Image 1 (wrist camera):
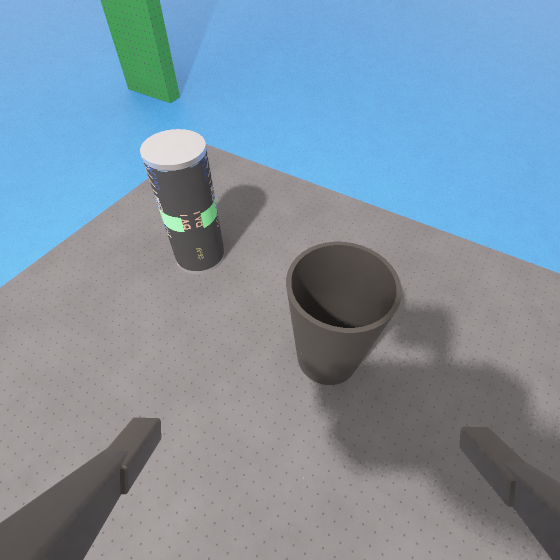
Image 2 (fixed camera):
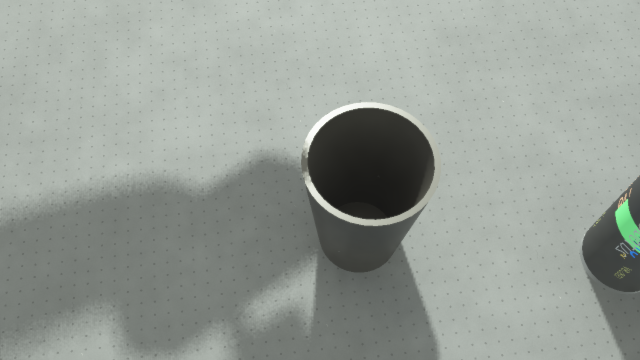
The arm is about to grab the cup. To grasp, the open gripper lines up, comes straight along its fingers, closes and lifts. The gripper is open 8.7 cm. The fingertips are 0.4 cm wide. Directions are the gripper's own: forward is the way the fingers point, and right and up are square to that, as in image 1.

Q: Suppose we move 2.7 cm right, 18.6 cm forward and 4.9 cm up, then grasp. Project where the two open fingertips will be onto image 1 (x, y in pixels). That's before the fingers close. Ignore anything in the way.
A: (275, 247) and (387, 249)

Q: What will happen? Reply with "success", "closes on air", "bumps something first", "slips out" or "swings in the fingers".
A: slips out

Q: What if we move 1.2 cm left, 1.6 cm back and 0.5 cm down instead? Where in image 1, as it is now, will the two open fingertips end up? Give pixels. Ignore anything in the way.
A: (91, 478) and (437, 489)

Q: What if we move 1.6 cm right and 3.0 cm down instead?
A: (215, 525) and (505, 535)

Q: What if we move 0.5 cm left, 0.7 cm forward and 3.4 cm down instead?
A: (154, 517) and (424, 525)

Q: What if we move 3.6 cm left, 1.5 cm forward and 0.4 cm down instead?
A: (69, 413) and (327, 420)

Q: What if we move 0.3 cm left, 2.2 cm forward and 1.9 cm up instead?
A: (173, 345) and (425, 351)
